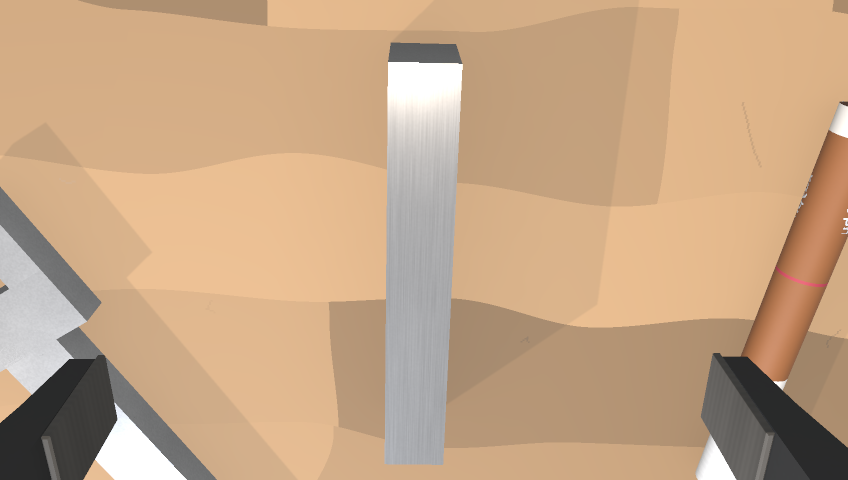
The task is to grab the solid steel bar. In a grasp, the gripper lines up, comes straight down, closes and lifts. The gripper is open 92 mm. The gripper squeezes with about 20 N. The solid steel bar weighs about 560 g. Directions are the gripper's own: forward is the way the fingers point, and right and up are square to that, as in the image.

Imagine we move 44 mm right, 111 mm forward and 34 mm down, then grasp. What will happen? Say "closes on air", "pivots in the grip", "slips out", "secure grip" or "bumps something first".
bumps something first
